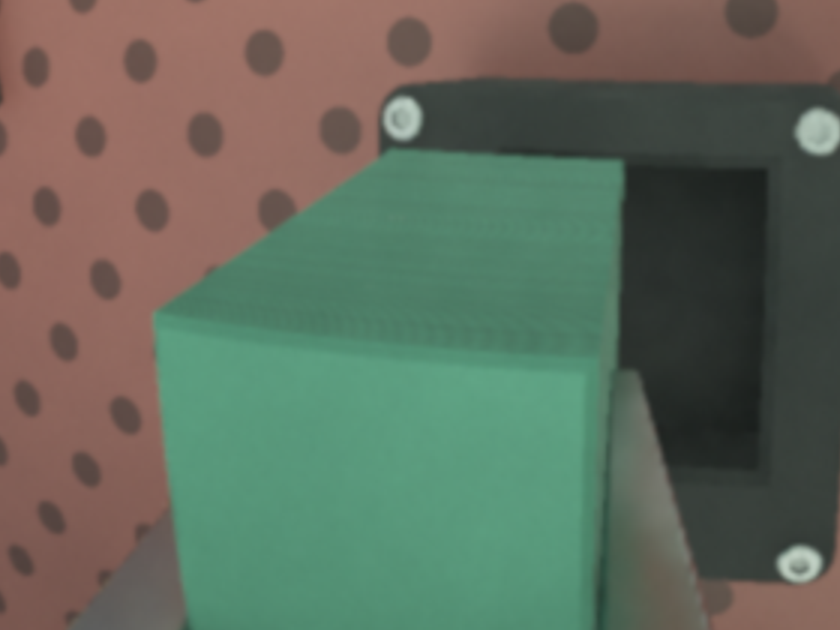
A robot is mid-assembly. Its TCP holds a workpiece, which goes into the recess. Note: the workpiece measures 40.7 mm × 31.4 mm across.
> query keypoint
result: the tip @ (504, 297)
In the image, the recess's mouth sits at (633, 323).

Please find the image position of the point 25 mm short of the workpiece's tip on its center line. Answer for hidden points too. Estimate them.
(475, 363)
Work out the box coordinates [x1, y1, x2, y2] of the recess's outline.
[509, 161, 767, 476]
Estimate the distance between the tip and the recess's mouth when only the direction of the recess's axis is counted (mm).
14.8 mm
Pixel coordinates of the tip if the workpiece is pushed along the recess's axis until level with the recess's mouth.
(533, 275)
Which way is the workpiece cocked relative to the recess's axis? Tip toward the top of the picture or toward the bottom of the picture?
Up
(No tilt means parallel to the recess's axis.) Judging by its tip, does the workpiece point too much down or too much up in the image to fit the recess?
up
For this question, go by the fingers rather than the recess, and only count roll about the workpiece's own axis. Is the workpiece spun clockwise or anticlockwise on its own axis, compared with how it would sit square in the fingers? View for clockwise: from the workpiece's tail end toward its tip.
Clockwise
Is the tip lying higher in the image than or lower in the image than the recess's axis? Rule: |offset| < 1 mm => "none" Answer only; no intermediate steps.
Higher
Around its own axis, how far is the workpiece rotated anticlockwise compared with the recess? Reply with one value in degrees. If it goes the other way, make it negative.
-1
